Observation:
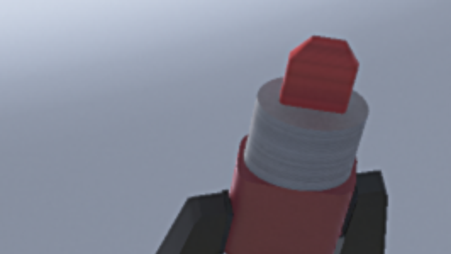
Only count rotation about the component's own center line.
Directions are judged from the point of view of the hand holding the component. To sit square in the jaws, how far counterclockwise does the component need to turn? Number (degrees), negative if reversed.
-18
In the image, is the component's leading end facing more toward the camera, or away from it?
Toward
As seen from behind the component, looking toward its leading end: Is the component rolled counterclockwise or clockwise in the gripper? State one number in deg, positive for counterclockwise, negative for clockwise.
+18
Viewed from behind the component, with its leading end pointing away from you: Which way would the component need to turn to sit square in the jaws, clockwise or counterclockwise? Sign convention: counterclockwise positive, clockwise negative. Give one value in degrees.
-18
